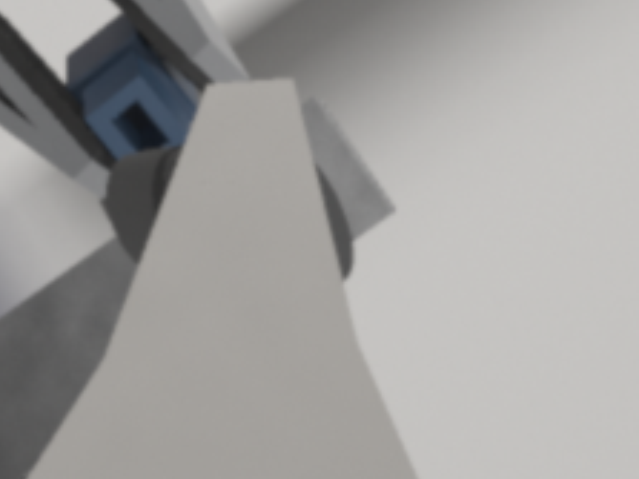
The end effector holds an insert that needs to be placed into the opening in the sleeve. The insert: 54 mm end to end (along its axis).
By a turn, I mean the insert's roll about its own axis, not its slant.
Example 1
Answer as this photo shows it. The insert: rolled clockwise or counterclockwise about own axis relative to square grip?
counterclockwise

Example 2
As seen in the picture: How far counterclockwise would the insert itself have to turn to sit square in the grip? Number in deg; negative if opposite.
-16

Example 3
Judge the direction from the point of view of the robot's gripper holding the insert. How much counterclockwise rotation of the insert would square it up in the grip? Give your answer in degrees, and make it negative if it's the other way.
-16

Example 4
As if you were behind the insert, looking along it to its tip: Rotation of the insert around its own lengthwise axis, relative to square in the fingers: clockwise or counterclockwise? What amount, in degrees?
16 degrees counterclockwise
